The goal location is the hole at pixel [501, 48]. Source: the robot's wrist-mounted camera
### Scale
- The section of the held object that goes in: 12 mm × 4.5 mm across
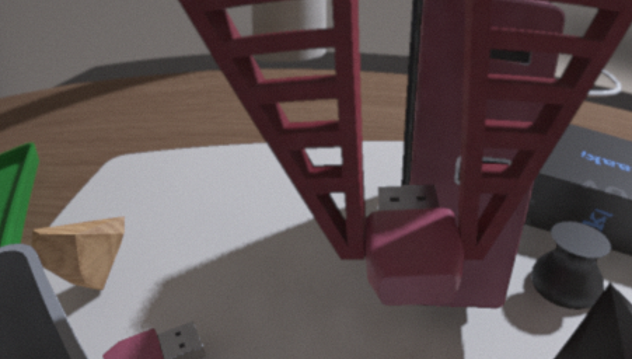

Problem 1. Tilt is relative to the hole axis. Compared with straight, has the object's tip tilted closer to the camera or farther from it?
Closer to the camera.
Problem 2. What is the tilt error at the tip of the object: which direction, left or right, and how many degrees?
Left, 4°
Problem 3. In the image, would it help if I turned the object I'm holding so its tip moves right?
Yes
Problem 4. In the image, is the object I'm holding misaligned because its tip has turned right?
No
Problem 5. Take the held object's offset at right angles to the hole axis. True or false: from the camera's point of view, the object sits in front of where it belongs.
False
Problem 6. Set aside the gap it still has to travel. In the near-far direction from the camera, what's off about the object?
It's too far from the camera.
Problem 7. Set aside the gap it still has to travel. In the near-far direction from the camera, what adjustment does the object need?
Move it nearer the camera.
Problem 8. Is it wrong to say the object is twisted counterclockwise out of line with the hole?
No
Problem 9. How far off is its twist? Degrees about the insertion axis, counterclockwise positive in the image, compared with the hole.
+4
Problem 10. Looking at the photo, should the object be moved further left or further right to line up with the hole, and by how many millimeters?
Further right, 26 mm
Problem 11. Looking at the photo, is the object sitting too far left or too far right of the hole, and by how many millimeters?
Too far left, 26 mm
